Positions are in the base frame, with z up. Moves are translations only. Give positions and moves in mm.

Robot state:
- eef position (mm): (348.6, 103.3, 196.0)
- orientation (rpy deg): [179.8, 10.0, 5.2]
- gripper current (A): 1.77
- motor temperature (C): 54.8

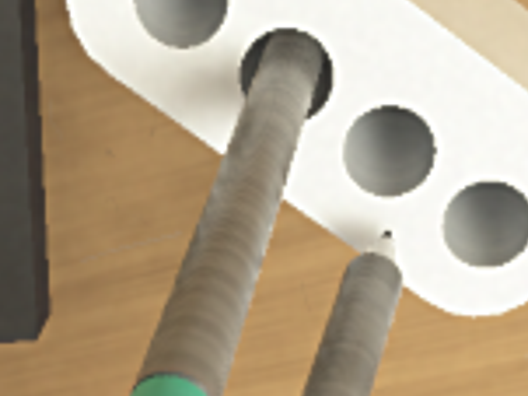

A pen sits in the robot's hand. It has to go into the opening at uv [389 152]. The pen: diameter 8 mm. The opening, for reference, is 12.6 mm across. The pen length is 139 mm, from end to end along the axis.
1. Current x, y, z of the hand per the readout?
(348.6, 103.3, 196.0)
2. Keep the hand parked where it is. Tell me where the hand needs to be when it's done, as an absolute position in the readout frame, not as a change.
(348.6, 103.3, 196.0)
